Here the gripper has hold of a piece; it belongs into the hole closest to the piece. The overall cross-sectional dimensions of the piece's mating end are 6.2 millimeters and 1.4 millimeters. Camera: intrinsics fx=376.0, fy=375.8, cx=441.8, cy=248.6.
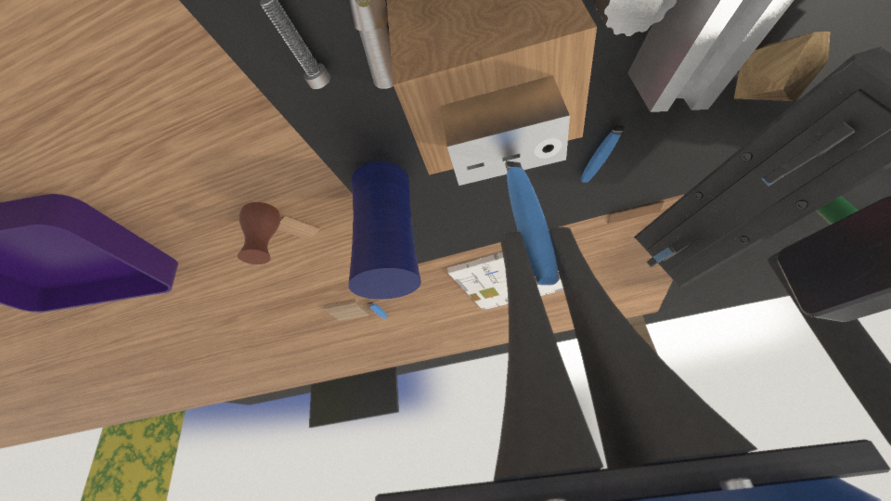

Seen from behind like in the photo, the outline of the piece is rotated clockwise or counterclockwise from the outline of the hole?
clockwise

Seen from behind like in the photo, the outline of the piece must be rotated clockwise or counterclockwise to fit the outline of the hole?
counterclockwise

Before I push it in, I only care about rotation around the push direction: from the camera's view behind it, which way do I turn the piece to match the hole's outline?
Counterclockwise

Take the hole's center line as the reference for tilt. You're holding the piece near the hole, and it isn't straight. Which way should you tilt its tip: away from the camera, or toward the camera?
toward

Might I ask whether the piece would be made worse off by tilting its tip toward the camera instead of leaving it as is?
No

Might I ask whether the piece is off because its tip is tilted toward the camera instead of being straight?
No

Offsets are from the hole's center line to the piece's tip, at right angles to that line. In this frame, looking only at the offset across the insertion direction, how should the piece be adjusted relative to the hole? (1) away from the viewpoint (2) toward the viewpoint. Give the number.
2

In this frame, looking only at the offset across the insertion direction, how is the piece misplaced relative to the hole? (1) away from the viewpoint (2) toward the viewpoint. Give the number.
1

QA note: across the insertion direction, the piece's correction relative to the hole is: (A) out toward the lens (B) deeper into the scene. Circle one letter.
A

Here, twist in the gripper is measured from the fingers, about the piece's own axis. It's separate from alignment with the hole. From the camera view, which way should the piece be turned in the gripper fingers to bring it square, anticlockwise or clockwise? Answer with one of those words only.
anticlockwise

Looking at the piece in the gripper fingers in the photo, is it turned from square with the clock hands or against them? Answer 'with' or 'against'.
with
